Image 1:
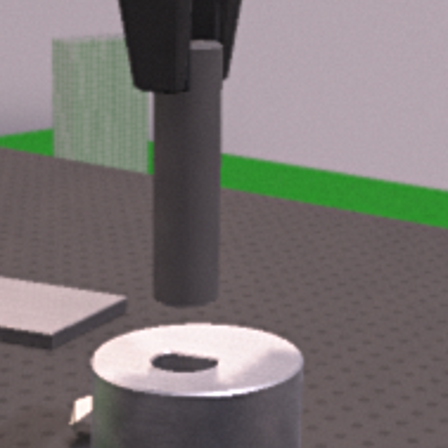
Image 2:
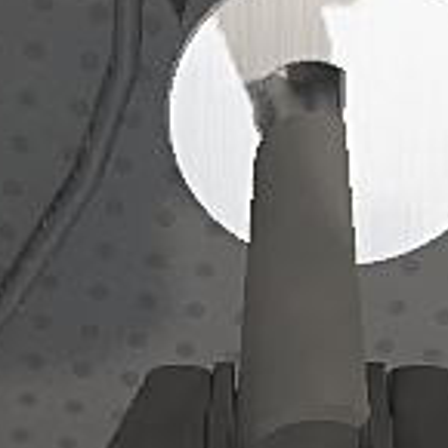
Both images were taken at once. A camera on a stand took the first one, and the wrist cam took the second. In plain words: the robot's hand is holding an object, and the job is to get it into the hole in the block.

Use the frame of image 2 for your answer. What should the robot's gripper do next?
It's lined up and straight, so guide it straight in.
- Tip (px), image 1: (185, 299)
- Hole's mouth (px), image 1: (185, 360)
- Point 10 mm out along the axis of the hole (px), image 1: (185, 324)
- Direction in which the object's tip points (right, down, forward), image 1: [-0.05, 0.97, 0.24]
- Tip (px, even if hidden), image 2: (312, 161)
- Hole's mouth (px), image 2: (310, 112)
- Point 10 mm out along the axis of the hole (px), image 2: (310, 140)
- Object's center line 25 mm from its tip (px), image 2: (313, 250)
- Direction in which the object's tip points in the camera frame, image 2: [0.00, -0.41, 0.91]
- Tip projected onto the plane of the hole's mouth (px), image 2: (310, 112)
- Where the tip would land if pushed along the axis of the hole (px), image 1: (185, 360)
